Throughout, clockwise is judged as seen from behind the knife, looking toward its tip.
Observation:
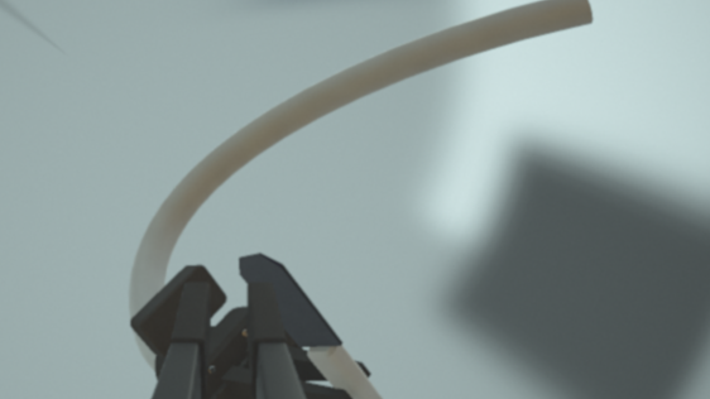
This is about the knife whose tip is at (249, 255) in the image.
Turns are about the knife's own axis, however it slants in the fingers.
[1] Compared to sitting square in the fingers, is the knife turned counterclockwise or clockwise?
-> Clockwise

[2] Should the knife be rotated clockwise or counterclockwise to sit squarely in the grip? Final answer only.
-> Counterclockwise
